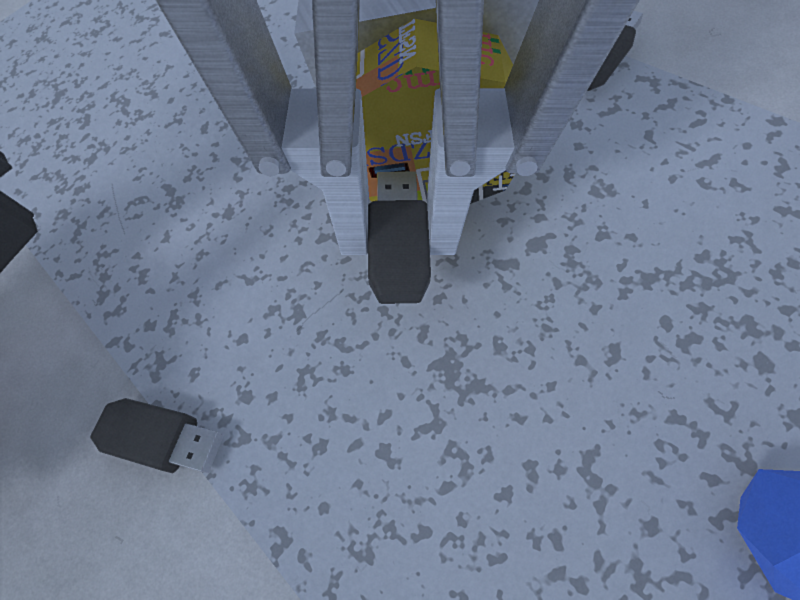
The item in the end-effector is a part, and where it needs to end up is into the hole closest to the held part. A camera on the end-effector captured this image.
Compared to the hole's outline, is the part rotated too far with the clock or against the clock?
with

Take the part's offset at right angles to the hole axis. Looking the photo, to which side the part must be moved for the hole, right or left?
Left

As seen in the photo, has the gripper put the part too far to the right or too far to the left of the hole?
It has put it too far to the right.

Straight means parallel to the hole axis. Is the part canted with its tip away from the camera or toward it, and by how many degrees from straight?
Tip toward the camera, 4°

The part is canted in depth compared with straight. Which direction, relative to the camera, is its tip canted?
Toward the camera

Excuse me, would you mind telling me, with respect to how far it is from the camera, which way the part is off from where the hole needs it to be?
Too near the camera

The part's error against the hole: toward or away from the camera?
Toward
